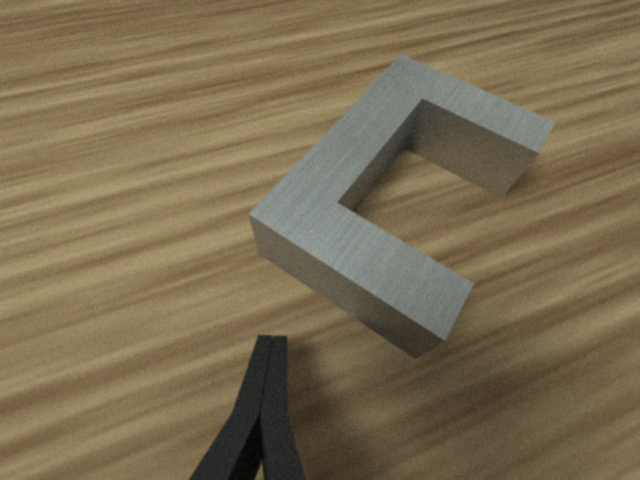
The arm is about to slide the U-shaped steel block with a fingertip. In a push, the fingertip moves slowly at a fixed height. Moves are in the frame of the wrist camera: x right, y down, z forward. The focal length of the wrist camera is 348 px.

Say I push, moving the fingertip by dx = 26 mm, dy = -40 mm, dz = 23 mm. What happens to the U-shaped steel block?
It slides along with almost no turn.
